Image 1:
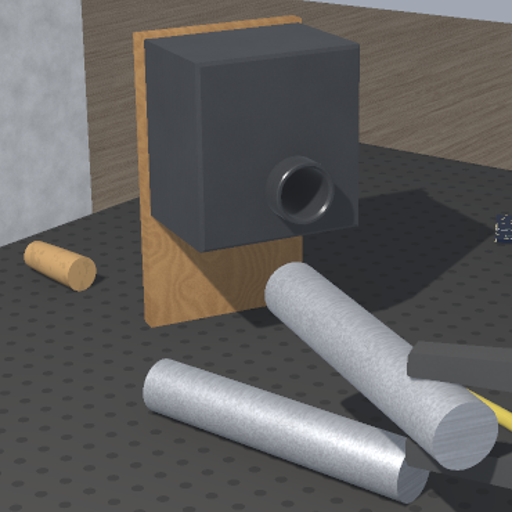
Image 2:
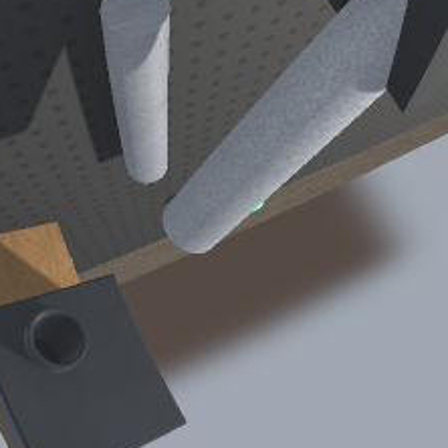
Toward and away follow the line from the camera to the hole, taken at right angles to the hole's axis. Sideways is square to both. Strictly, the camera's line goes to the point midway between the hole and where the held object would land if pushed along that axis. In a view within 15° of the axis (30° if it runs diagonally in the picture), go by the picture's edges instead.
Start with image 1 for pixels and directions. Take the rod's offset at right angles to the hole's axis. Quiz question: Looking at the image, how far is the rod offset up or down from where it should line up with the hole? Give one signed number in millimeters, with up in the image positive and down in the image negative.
-29.5 mm
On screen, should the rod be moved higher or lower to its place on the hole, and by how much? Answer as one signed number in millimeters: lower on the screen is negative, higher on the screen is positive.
+29.5 mm
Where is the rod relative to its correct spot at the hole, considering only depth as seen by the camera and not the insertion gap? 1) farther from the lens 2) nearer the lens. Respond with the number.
2
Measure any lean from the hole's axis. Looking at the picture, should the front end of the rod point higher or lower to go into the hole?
lower
